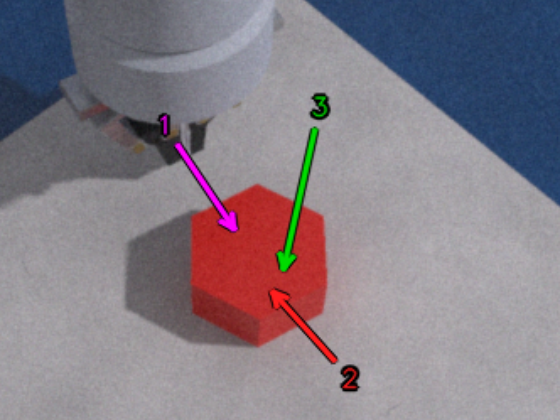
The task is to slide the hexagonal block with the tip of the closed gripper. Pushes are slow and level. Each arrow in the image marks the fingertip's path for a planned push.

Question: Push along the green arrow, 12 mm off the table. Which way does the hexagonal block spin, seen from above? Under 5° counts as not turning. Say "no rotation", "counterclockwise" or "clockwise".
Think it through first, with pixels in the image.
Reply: The push goes from [314, 130] to [283, 268].
In the image, it goes mostly down.
The center of mass is at [257, 264].
The push's line passes right of the center of mass.
Pushing down, right of the center of mass, turns it clockwise.
Answer: clockwise
